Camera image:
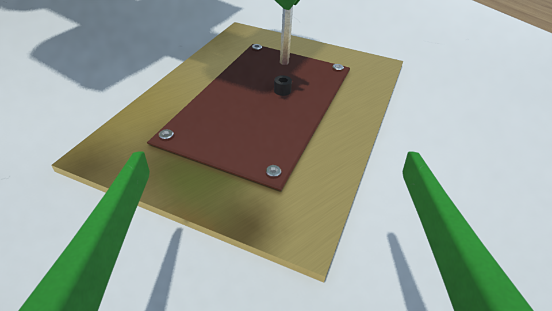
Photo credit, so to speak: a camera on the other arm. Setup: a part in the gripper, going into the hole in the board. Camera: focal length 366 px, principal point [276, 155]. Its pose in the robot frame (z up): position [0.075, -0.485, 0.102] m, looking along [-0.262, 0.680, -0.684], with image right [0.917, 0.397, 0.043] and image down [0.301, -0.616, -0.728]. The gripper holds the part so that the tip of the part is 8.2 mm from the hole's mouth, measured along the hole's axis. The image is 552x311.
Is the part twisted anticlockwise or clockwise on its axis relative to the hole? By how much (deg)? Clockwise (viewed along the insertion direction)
Can't tell exactly from this view: probably between 49° clockwise and 0°. I'd look again from closer, or from another side.
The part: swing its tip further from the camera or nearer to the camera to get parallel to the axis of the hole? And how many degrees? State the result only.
0°
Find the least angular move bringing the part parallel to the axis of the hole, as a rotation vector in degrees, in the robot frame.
[0, 0, 0]
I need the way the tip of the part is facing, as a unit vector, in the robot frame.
[0.00, 0.00, -1.00]
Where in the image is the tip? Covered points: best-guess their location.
[284, 63]
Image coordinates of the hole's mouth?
[283, 80]
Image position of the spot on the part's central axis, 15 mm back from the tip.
[286, 31]
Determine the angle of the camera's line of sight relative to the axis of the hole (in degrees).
58
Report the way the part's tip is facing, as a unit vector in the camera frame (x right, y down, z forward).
[-0.04, 0.73, 0.68]
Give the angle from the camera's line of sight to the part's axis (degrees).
61
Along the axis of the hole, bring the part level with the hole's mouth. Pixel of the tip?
[283, 79]
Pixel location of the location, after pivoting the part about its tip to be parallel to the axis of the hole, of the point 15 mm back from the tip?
[286, 31]
